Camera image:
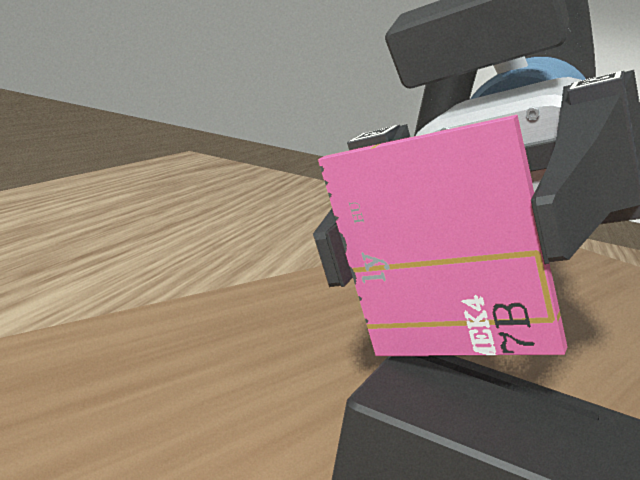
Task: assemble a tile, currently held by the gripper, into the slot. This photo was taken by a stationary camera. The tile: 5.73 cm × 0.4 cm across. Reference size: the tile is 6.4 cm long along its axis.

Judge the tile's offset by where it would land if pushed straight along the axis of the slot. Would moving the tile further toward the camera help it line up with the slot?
No
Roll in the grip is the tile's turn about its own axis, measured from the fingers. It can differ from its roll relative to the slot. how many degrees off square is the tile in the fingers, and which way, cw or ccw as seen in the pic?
4.7° cw
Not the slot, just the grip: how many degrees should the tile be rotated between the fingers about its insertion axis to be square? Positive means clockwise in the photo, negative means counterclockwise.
-4.7°
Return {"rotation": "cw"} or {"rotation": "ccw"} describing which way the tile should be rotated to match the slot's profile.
{"rotation": "ccw"}
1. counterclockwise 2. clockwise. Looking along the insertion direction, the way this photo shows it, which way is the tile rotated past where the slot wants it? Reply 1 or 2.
2
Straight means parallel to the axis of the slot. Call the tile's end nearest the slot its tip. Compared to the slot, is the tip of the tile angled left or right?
Right.
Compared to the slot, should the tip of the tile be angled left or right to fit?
Left.
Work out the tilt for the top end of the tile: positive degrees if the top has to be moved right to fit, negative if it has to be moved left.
+24.6°
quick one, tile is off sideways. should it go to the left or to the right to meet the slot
to the right
